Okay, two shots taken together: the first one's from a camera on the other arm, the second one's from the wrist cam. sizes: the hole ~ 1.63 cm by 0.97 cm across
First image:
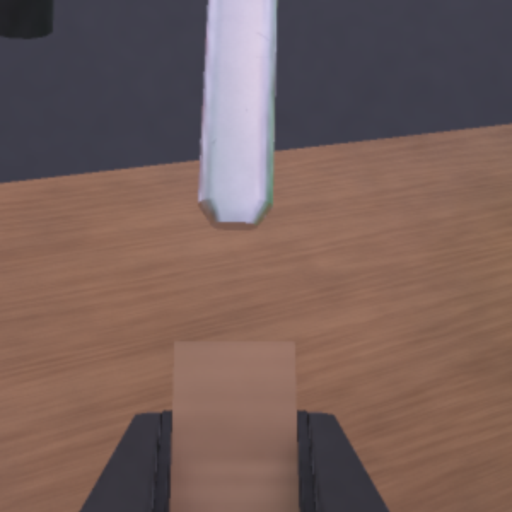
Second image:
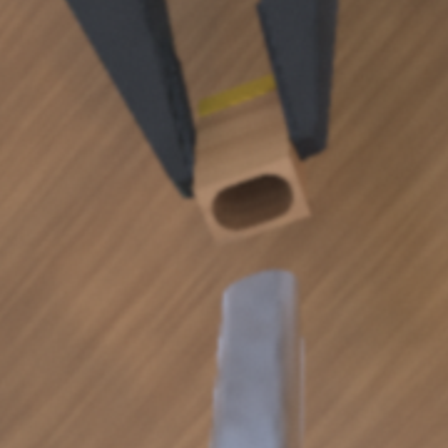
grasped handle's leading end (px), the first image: [234, 226]
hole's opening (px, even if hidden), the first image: [234, 350]
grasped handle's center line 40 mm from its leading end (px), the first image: [241, 37]
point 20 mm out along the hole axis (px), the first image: [234, 239]
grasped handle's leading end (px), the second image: [262, 283]
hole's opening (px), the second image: [252, 202]
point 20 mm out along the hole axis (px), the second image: [253, 251]
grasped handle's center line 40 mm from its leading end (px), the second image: [257, 410]
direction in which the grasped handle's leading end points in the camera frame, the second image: [0.03, -0.59, 0.81]
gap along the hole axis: 24 mm
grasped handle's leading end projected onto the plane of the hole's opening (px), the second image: [260, 222]
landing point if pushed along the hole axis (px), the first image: [234, 355]
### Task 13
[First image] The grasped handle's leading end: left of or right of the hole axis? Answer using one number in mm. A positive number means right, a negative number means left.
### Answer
0
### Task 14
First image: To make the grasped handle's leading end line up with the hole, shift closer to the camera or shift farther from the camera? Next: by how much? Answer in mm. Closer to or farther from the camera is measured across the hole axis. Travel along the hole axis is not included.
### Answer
closer, 4 mm
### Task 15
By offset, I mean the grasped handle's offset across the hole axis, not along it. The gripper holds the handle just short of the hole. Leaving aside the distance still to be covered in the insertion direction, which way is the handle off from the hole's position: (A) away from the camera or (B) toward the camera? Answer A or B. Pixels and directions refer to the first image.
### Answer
A
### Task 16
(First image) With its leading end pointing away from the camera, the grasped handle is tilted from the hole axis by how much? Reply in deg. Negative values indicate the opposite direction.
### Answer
2
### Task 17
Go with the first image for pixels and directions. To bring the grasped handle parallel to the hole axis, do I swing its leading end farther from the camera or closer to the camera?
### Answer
closer
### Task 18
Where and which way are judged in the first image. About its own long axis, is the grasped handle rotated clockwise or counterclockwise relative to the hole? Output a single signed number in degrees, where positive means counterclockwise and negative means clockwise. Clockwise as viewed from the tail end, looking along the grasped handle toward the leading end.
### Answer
-2
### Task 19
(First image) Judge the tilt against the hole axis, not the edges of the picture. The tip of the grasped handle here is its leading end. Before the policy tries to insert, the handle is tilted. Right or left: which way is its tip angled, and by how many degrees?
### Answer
Left, 2 degrees
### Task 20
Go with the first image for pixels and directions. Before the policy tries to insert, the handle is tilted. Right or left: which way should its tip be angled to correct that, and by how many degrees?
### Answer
Right, 2 degrees
